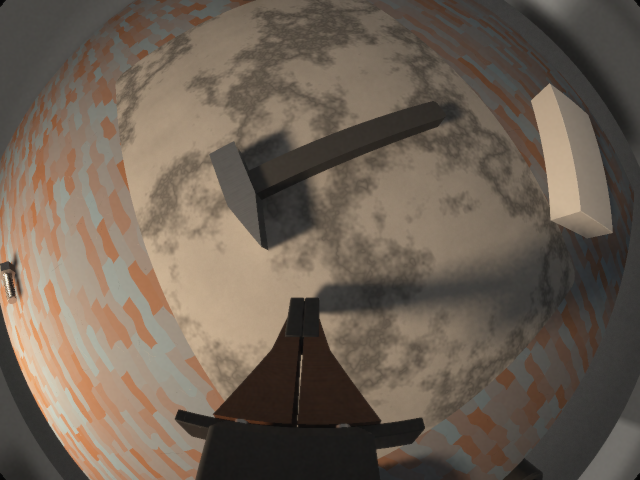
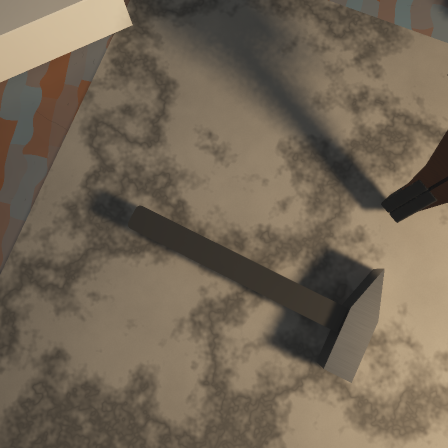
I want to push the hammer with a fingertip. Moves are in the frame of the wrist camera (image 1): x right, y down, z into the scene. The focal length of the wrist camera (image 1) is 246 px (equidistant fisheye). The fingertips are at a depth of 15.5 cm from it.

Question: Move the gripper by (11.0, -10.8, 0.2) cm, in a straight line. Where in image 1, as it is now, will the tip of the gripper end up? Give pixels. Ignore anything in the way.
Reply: (454, 153)

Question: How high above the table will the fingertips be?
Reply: 2.1 cm

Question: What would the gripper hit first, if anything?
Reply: Nothing

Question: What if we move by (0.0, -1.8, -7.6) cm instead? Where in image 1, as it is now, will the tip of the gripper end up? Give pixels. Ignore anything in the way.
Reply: (291, 316)

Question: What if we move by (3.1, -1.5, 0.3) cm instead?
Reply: (353, 284)

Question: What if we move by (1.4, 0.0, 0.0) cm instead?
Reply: (327, 307)
